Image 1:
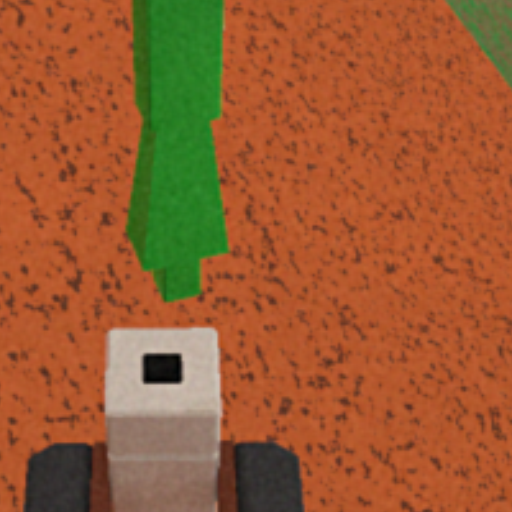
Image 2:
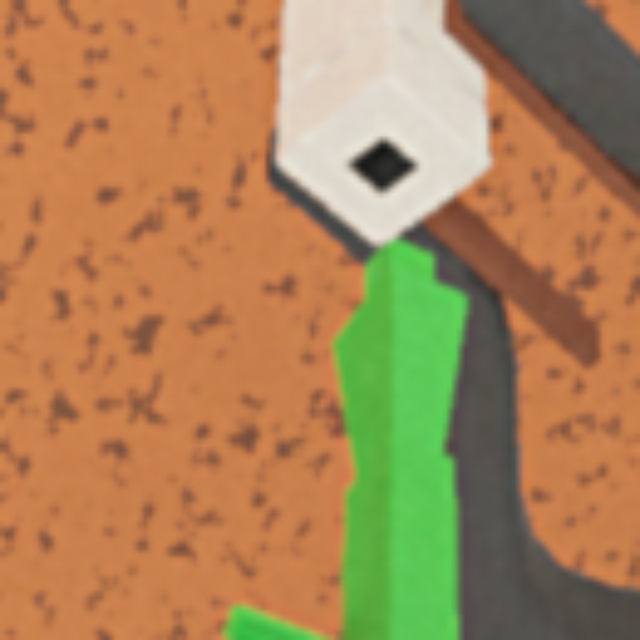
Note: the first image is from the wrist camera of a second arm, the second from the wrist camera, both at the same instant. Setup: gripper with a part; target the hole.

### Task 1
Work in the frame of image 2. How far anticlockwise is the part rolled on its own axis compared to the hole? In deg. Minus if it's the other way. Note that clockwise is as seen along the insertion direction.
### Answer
17

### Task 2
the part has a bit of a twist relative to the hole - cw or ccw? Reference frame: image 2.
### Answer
ccw

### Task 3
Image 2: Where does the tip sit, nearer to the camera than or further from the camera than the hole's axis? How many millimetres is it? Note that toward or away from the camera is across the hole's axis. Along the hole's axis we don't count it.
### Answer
nearer, 0.9 mm

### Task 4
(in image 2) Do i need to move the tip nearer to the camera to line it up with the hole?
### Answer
no

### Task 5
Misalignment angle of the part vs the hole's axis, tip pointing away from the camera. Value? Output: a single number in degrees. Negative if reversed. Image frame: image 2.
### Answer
1
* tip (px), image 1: (176, 286)
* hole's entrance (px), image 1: (162, 368)
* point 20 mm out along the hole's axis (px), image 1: (160, 222)
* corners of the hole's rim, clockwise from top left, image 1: (142, 353), (182, 353), (182, 384), (142, 384)
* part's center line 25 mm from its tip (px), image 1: (177, 63)
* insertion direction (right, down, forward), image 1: [0.02, 0.71, 0.71]
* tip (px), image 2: (398, 263)
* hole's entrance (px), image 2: (382, 165)
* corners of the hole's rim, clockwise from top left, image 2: (343, 164), (384, 134), (422, 167), (381, 196)
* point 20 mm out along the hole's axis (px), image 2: (383, 355)
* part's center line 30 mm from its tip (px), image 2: (398, 593)
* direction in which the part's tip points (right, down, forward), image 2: [0.03, -0.67, 0.74]
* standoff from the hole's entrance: 11.9 mm
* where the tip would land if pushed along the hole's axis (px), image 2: (397, 155)
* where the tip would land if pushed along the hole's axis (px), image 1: (176, 368)
